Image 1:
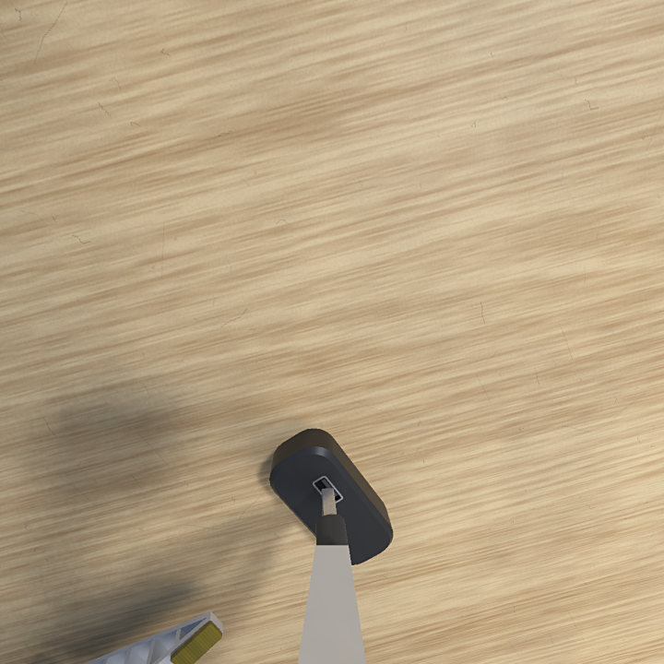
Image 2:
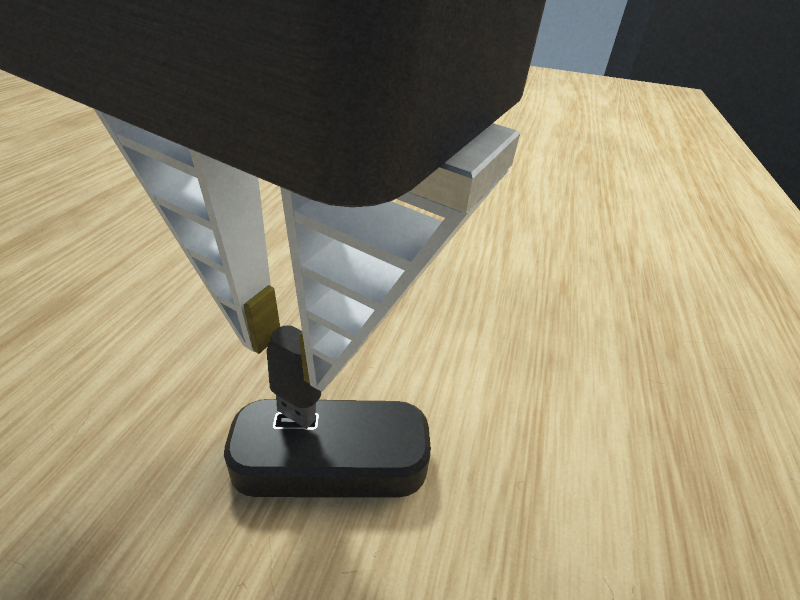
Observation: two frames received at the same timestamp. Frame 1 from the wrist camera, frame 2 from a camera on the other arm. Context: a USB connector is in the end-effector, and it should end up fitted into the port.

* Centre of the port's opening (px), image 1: (327, 490)
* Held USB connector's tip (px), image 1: (327, 500)
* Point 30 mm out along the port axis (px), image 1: (333, 572)
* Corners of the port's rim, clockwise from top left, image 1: (313, 483), (324, 476), (341, 498), (331, 504)
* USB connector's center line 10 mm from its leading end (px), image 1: (329, 525)
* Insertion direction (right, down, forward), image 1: [-0.07, -0.27, 0.96]
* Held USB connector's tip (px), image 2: (296, 415)
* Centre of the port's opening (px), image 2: (296, 420)
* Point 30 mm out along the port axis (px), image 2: (288, 354)
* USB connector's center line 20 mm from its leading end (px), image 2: (294, 372)
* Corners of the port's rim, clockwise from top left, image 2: (277, 414), (316, 414), (315, 427), (274, 427)
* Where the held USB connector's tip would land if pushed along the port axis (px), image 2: (297, 422)
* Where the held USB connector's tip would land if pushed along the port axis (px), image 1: (327, 492)

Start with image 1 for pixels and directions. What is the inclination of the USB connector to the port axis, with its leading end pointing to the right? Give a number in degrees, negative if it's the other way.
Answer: -1

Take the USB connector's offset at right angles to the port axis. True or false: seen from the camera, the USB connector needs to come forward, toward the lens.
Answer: True

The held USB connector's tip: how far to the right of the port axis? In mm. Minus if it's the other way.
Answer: -0.4

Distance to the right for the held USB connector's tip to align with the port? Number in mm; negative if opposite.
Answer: +0.4

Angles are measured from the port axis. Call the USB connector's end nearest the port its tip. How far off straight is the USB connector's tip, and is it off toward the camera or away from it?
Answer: 3°, toward the camera

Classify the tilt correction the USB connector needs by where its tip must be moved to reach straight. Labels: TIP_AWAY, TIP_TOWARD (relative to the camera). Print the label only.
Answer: TIP_AWAY

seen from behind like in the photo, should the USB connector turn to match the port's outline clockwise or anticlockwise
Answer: anticlockwise

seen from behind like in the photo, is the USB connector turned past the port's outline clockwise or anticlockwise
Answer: clockwise

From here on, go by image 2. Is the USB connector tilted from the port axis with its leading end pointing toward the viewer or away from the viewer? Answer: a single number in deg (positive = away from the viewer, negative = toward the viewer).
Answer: +1
